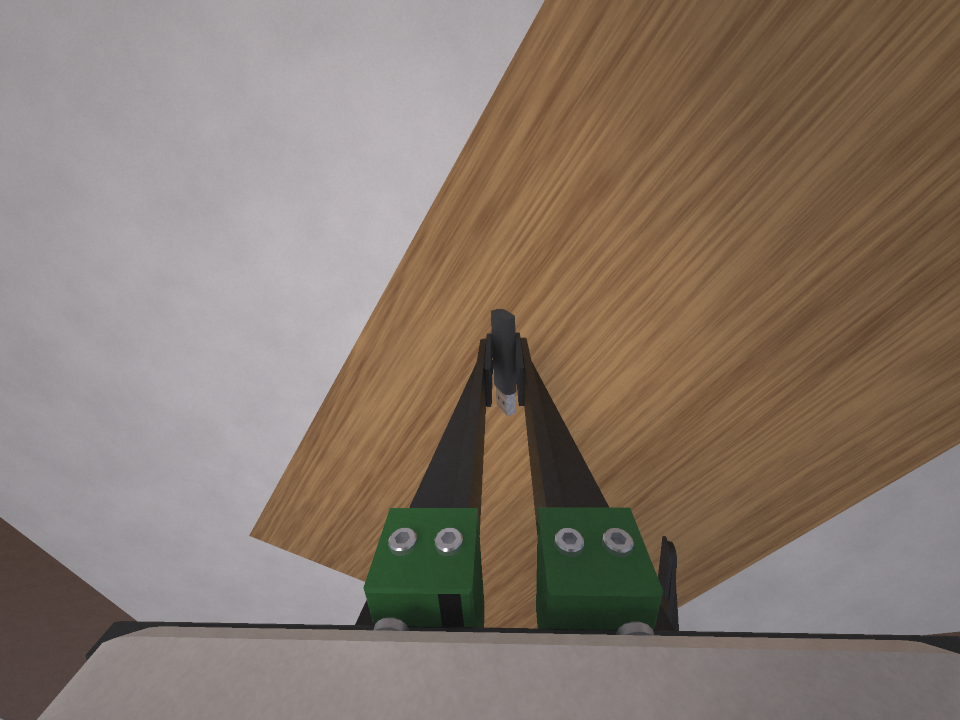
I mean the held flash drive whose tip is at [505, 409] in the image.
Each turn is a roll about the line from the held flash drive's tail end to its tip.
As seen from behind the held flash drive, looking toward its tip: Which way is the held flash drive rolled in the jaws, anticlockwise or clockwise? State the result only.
anticlockwise
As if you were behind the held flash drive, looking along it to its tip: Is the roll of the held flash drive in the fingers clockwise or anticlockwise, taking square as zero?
anticlockwise
